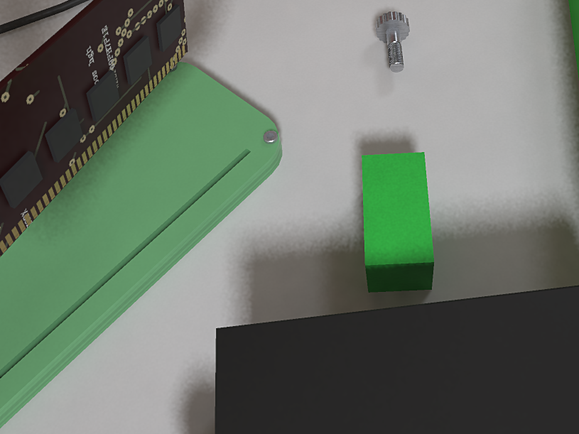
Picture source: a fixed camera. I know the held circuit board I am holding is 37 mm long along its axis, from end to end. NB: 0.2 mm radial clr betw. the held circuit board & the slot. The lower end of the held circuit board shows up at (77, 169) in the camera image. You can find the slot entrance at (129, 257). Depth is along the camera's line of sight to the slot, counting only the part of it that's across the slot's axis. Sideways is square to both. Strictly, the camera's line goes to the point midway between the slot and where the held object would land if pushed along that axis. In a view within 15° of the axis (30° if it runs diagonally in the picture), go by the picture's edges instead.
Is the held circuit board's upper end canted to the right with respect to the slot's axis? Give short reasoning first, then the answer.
Lower end at (77, 169)
30 mm back along its center line: (48, 76)
If it were straight, that would be at (13, 86)
The difference has a component of 33.1 px to the right
At about 5.21 px/mm, that's 33.1 / 5.21 = 6.4 mm
Its upper end leans asin(6.4 / 30) = 12° that way, so its lower end points to the left
So: Yes

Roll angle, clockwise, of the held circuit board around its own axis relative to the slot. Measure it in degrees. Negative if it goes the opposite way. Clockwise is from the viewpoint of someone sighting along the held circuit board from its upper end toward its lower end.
-18

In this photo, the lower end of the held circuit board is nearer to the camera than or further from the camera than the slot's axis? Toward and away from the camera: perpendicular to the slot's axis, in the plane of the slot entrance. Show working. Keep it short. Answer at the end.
Lower end at (77, 169), slot at (129, 257)
Gap along the axis ≈ 42.3 mm
Pushed straight in, it lands at (138, 248)
Its miss has a component of 2.0 px further from the camera
Scale that way ≈ 2.87 px/mm
Offset = 2.0 / 2.87 = 0.7 mm
So: Further

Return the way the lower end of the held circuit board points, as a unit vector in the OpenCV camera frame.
[-0.15, 0.58, 0.80]
